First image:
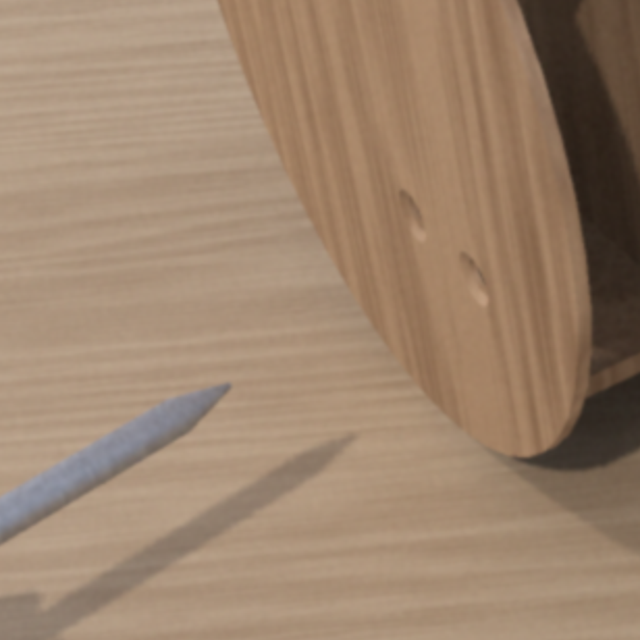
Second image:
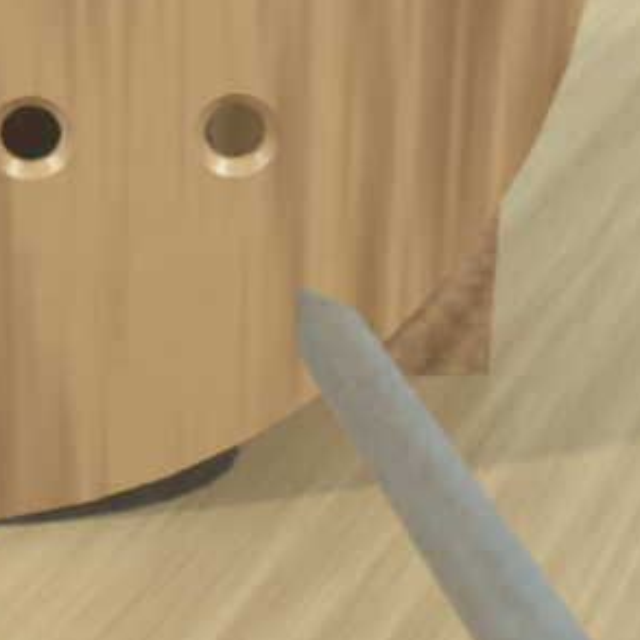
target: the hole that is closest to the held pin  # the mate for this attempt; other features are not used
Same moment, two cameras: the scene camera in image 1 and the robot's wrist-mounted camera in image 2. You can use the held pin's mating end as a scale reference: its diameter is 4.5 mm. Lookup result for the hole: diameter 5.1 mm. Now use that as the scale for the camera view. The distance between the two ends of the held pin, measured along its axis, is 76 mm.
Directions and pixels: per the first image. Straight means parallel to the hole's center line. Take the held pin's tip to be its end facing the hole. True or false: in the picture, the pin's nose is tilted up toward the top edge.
True
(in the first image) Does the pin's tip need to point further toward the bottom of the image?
Yes
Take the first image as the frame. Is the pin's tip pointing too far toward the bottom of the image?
No
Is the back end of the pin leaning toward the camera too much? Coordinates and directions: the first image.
Yes
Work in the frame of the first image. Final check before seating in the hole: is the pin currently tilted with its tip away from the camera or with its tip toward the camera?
It is tilted with its tip 6.0° away from the camera.
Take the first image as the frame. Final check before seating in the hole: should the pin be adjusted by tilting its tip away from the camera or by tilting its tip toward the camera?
It should be adjusted by tilting its tip 6.0° toward the camera.
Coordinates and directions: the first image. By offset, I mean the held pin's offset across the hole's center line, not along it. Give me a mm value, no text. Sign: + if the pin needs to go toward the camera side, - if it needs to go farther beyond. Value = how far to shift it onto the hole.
-1.0
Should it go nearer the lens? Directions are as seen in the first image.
No
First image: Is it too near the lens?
Yes
